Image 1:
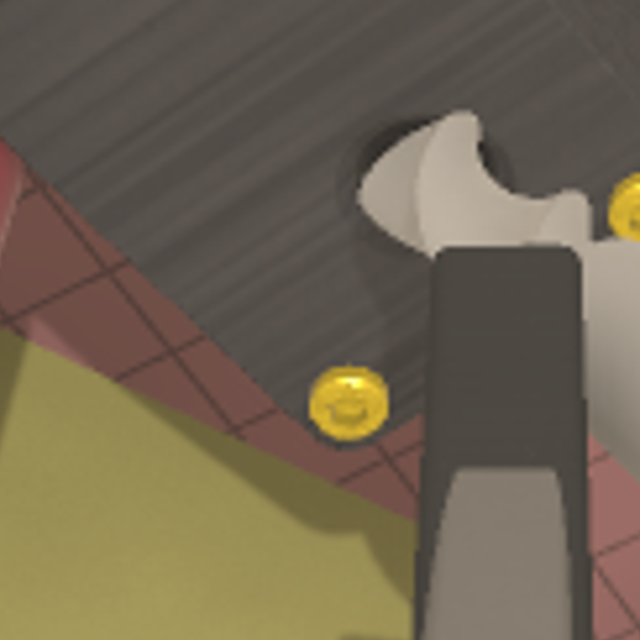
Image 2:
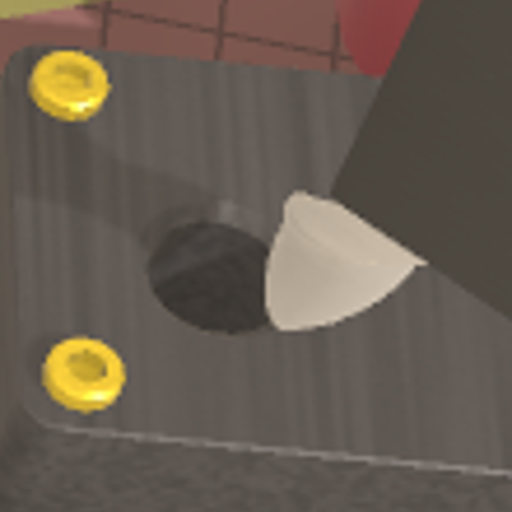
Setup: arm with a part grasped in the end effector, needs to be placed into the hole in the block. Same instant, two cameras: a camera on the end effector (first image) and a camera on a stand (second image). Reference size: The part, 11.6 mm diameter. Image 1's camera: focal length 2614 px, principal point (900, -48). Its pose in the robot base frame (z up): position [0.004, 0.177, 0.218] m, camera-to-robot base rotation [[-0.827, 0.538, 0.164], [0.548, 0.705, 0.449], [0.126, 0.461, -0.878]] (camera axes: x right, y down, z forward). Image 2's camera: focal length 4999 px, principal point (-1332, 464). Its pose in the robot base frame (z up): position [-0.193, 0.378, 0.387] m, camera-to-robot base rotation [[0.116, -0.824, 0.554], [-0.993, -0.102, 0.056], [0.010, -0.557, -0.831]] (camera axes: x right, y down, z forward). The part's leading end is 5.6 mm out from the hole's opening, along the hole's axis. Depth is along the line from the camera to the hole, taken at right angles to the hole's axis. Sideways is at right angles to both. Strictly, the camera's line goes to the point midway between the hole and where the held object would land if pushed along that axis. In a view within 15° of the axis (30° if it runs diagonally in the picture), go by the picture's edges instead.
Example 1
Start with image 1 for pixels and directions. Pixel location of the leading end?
(420, 164)
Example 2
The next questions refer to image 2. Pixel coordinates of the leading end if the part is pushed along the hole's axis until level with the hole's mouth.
(279, 305)
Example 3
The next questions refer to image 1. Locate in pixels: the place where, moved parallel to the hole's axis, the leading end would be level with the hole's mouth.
(422, 128)
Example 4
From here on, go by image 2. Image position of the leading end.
(296, 268)
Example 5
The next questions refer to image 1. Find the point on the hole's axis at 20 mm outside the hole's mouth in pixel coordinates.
(417, 328)
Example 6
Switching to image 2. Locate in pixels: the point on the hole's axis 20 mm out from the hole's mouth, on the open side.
(283, 130)
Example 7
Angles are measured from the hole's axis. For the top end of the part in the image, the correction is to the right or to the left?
left
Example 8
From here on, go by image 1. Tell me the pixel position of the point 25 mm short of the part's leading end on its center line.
(505, 236)
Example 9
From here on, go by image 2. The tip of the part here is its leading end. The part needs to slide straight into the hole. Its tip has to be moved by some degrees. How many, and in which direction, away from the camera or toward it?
21 degrees, toward the camera.
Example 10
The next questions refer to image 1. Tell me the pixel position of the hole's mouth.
(426, 189)
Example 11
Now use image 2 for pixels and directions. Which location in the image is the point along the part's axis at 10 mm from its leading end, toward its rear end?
(339, 245)
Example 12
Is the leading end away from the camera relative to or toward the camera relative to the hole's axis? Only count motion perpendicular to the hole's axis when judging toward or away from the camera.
Toward
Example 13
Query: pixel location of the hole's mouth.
(221, 268)
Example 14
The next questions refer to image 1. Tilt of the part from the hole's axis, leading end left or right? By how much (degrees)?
15° left
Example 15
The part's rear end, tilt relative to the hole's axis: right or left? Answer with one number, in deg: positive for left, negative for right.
-15
